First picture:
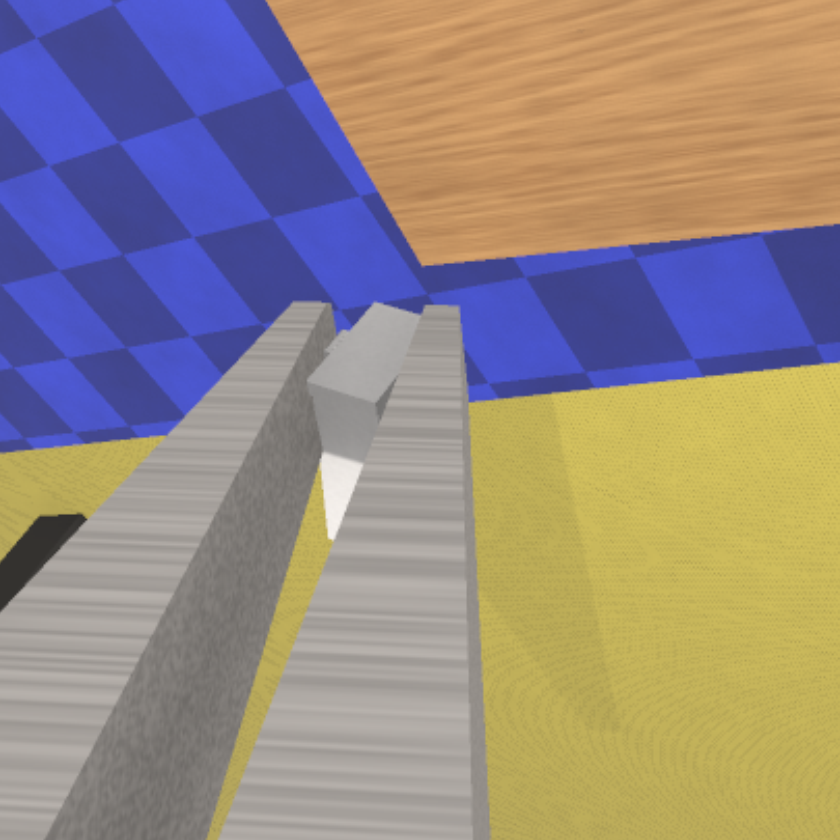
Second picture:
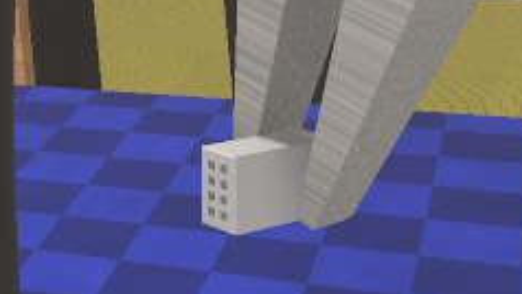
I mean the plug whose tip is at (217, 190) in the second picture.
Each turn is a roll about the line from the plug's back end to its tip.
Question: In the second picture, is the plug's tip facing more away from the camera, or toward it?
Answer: toward
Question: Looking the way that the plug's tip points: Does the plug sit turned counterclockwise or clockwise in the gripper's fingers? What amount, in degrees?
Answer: 17° clockwise
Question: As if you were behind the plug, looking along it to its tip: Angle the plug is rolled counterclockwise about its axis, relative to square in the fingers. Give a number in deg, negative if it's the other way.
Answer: -17
